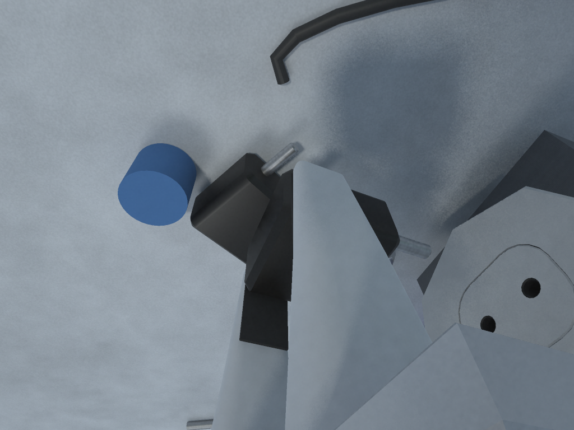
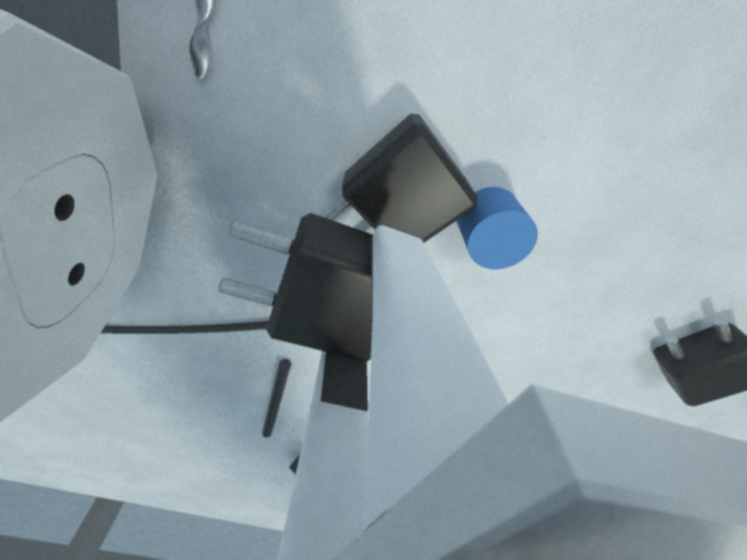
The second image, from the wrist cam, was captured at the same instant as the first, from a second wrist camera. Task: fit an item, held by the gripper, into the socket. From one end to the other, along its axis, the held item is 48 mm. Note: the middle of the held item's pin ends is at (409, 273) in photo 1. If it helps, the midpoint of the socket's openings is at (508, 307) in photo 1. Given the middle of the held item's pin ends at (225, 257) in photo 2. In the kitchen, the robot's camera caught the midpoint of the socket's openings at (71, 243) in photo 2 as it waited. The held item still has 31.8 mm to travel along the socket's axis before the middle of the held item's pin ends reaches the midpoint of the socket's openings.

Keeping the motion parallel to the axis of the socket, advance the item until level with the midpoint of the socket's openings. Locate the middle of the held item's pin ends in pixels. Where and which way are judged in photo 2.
(92, 218)
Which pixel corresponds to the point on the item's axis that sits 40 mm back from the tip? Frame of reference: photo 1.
(289, 237)
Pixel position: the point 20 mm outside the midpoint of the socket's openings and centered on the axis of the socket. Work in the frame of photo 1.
(455, 295)
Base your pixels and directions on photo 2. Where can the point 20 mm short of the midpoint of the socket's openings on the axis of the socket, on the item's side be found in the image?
(163, 269)
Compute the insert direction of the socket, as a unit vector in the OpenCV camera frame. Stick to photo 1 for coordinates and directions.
[0.94, 0.25, 0.25]
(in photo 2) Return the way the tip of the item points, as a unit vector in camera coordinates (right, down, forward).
[-0.93, -0.29, -0.24]
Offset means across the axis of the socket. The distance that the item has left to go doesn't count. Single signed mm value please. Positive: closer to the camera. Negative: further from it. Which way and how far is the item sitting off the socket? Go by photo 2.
-4
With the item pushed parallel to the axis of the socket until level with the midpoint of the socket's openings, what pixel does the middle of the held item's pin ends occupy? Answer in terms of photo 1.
(490, 292)
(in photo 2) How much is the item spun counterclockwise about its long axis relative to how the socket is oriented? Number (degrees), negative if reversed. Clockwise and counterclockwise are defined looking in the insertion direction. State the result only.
-1
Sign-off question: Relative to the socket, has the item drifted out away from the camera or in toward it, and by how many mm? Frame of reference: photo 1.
Out away from the camera, 8 mm
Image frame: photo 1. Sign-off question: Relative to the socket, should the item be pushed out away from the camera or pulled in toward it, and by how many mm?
In toward the camera, 8 mm
